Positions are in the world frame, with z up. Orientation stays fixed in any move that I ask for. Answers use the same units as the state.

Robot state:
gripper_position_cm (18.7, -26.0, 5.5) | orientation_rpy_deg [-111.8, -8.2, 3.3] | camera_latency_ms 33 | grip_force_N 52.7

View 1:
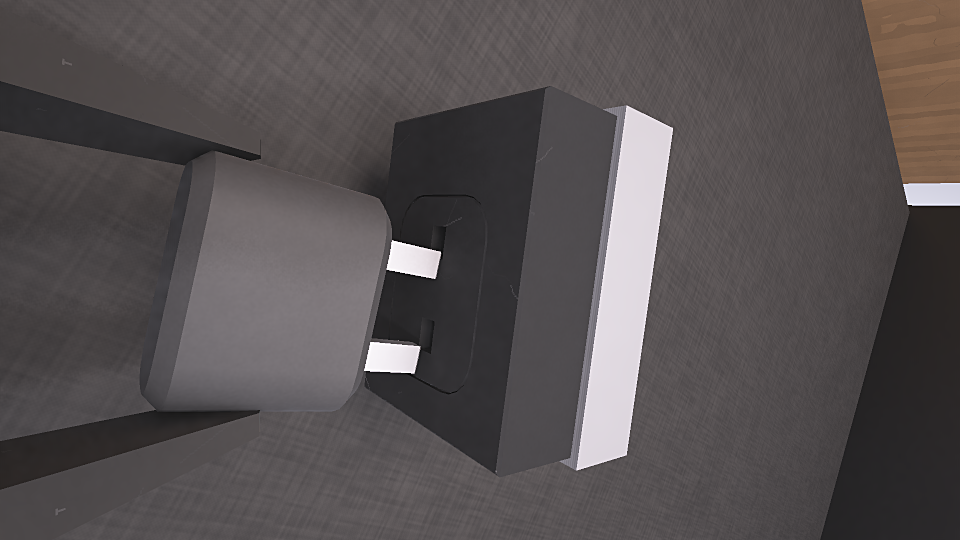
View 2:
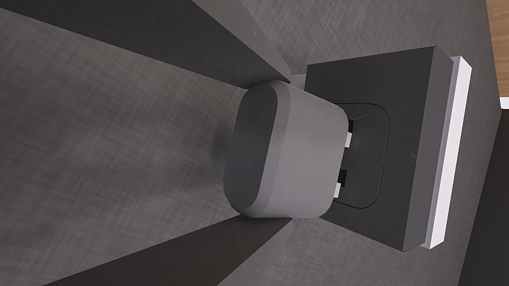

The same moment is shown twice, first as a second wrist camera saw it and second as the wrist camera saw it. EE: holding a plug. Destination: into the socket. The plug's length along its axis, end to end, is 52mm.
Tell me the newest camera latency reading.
33 ms
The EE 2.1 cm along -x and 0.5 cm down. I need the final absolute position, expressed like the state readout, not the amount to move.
(16.6, -26.0, 5.0)
